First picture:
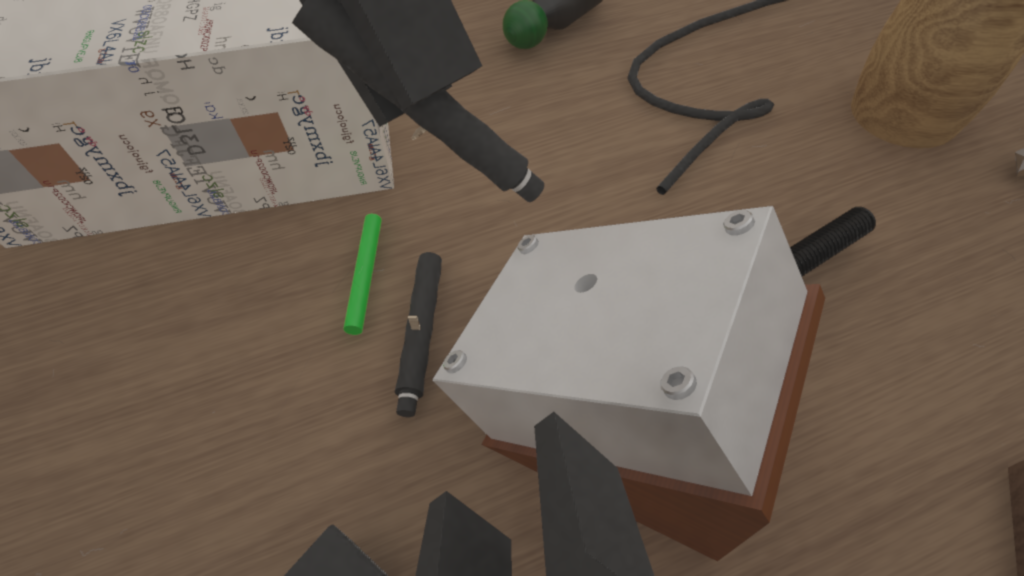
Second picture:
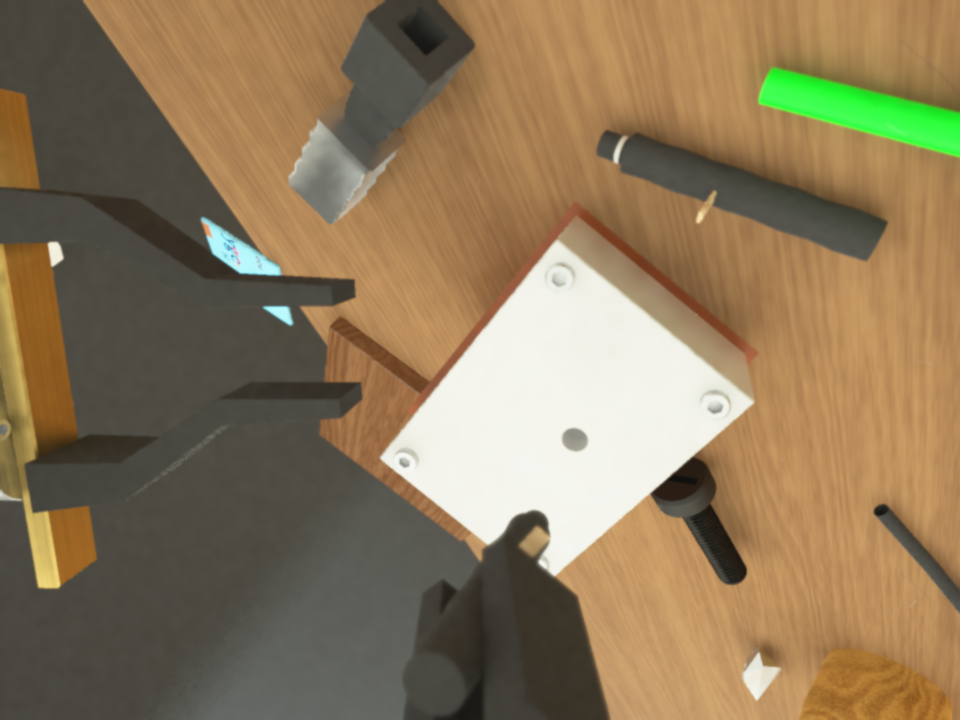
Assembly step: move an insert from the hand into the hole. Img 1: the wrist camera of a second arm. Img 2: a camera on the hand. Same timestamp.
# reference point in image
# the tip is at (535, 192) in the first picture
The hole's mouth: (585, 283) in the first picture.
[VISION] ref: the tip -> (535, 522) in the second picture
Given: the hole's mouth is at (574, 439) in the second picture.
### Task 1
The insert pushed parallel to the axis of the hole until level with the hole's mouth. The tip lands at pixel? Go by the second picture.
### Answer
(560, 448)
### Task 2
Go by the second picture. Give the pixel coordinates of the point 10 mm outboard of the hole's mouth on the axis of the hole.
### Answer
(567, 462)
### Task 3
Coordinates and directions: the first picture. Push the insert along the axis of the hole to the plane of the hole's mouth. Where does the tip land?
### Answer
(598, 285)
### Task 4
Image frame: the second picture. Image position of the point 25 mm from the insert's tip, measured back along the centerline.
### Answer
(501, 577)
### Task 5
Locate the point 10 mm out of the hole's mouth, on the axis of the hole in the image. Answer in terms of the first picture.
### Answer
(565, 254)
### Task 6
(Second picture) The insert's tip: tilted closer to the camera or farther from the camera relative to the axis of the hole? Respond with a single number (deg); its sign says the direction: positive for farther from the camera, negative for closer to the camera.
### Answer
15
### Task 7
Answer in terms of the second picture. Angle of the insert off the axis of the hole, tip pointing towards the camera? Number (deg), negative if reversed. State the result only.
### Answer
-15
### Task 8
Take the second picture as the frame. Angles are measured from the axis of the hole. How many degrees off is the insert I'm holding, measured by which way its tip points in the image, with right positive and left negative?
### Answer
5°
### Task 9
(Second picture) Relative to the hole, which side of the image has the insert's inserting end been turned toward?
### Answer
Right
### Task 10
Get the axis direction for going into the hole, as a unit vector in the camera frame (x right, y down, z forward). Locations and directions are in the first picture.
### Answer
[0.53, 0.68, 0.51]
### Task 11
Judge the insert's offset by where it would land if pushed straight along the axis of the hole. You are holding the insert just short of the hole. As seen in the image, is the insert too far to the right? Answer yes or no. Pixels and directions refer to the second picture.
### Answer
No
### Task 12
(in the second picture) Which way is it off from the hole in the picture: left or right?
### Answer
Left
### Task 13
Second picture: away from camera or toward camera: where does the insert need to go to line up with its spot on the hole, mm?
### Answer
toward camera, 3 mm
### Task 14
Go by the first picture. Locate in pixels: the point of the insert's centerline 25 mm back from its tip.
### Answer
(442, 116)
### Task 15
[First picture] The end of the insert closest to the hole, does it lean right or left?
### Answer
It leans right.
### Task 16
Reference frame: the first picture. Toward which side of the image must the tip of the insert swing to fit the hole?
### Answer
Left
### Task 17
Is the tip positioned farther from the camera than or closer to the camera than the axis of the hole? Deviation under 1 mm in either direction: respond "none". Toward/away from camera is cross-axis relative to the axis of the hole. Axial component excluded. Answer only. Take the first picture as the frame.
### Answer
Closer
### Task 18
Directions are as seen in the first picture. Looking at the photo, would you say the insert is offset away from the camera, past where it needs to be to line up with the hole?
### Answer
No
